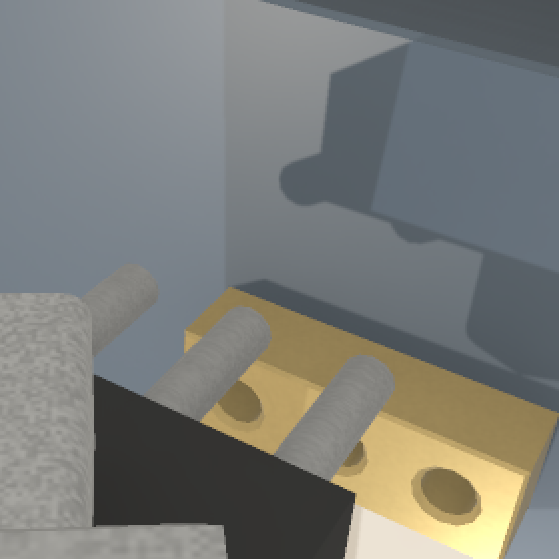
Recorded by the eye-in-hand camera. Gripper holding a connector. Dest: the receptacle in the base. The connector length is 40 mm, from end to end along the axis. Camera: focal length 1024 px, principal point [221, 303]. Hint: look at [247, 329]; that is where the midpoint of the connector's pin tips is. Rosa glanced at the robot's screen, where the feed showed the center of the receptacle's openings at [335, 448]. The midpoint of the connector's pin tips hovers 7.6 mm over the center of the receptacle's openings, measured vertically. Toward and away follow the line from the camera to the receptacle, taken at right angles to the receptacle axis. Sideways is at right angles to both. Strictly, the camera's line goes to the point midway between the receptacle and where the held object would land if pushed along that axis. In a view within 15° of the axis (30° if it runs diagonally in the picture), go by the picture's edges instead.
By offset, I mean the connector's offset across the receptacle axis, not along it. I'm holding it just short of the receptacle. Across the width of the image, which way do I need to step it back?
To the right.
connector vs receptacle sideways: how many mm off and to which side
13.7 mm, left
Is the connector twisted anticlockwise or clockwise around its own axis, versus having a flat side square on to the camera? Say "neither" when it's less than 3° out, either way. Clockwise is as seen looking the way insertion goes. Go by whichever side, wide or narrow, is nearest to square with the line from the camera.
Anticlockwise
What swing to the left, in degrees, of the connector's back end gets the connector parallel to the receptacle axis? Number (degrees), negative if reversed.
0
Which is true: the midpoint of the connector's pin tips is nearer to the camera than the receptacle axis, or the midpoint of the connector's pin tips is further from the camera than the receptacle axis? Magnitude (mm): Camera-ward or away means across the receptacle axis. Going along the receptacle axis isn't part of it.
Nearer, 12.8 mm
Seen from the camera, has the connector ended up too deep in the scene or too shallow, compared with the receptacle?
Too shallow
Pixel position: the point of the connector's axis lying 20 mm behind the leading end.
[118, 463]
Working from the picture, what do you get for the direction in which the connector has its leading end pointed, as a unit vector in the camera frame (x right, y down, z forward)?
[0.51, -0.50, 0.70]
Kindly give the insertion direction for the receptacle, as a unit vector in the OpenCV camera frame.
[0.51, -0.49, 0.71]
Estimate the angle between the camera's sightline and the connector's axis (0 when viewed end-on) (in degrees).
46°
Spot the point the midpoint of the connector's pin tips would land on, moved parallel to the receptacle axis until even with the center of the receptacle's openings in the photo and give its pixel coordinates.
[287, 288]
